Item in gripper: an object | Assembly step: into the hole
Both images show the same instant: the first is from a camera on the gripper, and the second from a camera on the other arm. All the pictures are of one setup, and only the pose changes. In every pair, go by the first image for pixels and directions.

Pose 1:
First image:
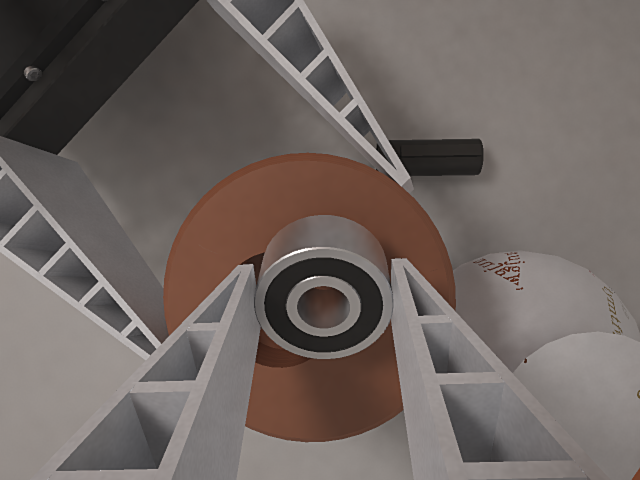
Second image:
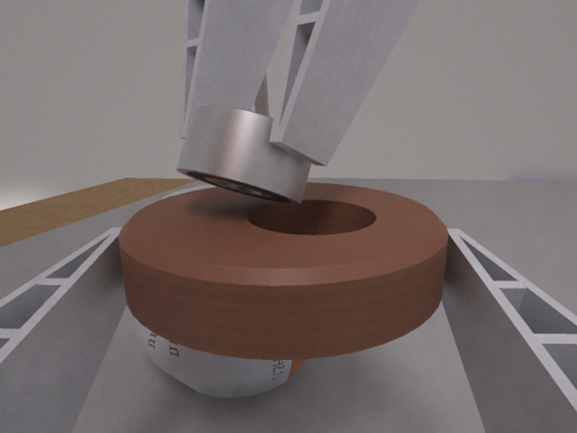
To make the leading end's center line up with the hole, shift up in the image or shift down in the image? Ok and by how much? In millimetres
Down, 11.7 mm

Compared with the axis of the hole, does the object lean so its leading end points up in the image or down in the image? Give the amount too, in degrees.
Up, 24 deg

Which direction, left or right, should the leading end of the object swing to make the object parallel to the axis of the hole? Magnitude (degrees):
Right, 3 deg

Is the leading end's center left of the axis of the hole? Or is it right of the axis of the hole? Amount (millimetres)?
Right, 12.8 mm

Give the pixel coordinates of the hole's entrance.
[277, 310]

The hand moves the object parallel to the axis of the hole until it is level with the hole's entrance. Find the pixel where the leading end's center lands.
[326, 266]

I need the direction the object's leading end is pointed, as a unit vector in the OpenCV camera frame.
[0.01, -0.49, 0.87]

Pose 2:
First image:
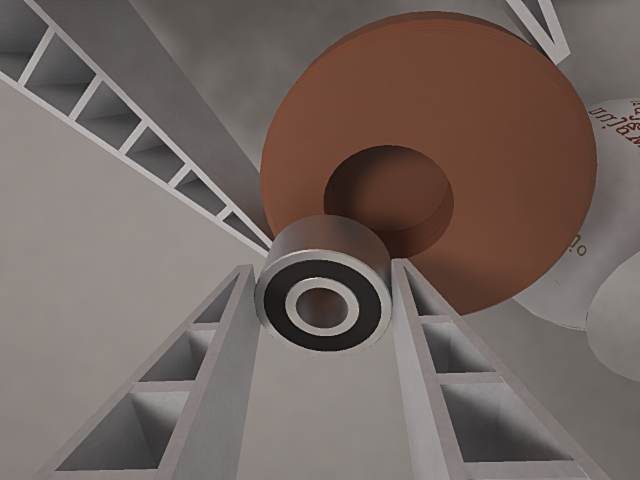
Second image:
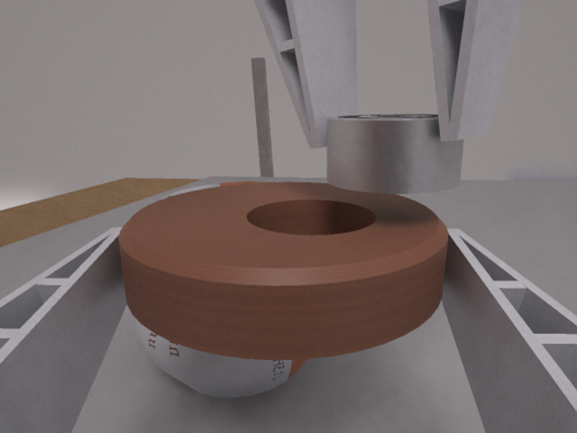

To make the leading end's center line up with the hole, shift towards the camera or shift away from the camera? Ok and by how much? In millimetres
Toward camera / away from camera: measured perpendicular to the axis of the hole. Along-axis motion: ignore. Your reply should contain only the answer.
Towards, 14.8 mm

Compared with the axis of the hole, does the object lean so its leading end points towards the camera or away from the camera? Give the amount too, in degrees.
0 deg

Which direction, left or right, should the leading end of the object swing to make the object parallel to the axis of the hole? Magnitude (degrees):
Right, 1 deg

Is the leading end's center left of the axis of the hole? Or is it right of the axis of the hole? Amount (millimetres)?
Left, 11.9 mm

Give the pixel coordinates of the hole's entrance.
[387, 206]

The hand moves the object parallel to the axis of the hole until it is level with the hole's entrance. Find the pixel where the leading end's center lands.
[333, 250]

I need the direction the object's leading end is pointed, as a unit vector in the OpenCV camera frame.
[0.11, -0.52, 0.84]
